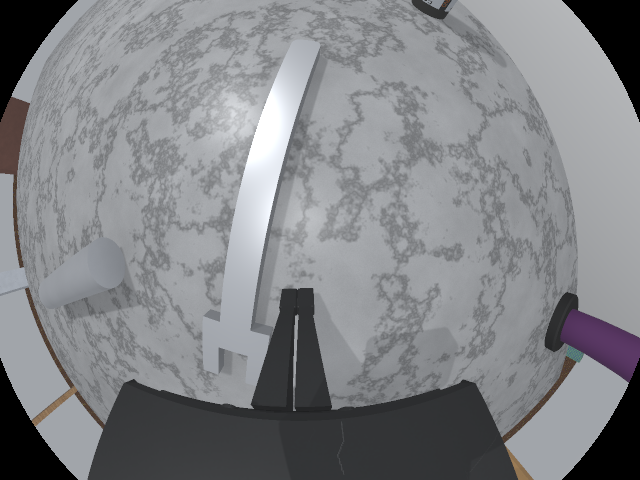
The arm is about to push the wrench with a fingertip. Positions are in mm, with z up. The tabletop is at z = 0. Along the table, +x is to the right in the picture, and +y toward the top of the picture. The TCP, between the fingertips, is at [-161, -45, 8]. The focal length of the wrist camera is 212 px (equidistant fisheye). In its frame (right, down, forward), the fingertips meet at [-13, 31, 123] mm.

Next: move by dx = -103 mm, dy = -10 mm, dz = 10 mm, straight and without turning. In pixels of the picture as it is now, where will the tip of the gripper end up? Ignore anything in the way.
[151, 301]

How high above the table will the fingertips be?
18 mm

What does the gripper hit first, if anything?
The wrench

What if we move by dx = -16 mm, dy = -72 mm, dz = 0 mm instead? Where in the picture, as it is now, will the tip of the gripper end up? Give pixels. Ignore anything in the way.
[279, 381]

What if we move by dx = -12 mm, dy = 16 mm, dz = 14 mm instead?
[272, 271]

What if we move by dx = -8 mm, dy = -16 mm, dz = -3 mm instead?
[286, 314]

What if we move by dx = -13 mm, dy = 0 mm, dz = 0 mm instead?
[275, 292]
